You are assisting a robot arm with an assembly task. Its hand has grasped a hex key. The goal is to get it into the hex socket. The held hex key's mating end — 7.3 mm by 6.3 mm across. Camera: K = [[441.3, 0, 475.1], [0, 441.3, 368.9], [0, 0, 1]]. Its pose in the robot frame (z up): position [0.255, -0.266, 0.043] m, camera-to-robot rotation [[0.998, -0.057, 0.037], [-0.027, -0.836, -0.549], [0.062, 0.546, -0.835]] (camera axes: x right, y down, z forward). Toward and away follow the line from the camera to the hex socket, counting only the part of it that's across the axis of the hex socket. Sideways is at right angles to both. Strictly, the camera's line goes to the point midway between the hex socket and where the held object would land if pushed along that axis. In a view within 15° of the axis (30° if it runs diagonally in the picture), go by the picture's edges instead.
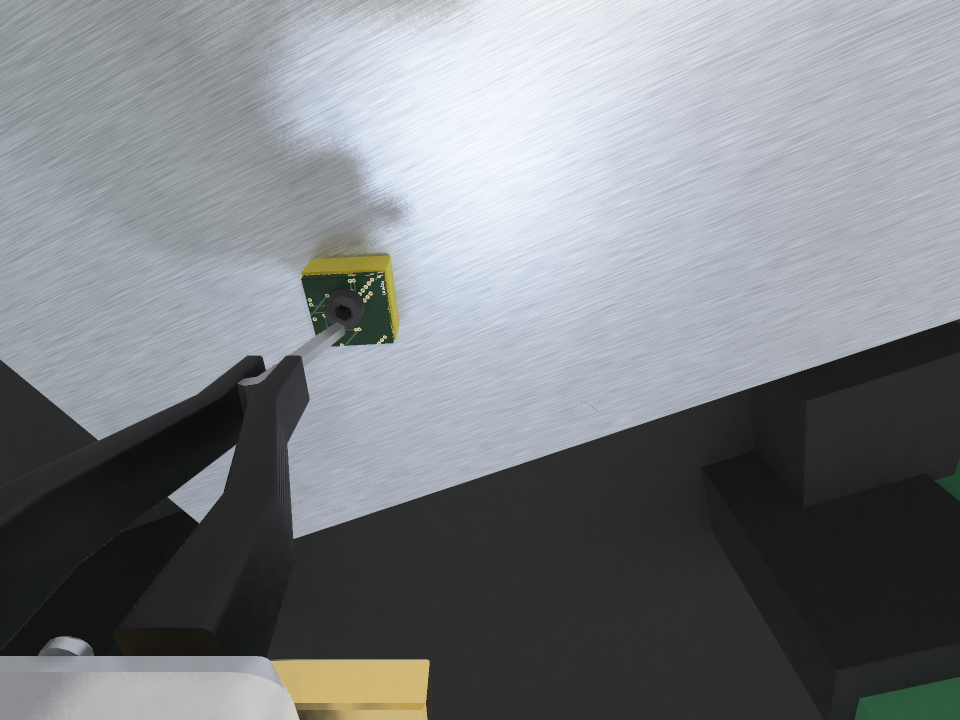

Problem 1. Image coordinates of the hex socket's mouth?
(342, 313)
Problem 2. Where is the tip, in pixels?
(338, 329)
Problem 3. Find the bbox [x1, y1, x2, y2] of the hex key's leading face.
[331, 323, 344, 336]
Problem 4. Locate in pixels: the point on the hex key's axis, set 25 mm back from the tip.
(316, 346)
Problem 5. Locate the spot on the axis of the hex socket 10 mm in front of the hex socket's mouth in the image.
(338, 323)
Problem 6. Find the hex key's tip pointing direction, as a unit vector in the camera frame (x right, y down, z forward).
[0.05, -0.34, 0.94]
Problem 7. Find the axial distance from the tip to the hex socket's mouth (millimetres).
13
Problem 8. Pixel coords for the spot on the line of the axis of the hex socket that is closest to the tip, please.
(337, 326)
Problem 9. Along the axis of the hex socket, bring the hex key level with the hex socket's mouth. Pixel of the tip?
(343, 316)
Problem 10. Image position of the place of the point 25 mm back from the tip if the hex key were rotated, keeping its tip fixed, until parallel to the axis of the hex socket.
(325, 360)
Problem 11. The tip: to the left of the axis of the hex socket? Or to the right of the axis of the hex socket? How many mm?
1 mm right
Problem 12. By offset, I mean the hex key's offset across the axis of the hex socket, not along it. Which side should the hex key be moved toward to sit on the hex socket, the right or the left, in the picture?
left
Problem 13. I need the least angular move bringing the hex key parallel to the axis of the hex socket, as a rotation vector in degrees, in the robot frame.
[14, 6, 0]
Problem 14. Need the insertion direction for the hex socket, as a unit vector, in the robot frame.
[0.00, 0.00, -1.00]
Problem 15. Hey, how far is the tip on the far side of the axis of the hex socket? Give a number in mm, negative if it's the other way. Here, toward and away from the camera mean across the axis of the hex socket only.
1
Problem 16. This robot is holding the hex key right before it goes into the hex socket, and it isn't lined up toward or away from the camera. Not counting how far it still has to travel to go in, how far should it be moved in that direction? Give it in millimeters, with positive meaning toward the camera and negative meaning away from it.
+1 mm
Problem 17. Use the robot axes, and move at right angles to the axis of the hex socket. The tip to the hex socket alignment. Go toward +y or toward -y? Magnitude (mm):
2 mm +y
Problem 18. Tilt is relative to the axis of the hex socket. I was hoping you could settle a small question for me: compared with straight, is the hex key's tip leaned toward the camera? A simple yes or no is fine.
No
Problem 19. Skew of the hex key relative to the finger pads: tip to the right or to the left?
Right
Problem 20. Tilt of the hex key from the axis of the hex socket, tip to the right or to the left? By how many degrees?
11.9° right
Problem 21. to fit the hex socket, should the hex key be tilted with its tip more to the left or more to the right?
left
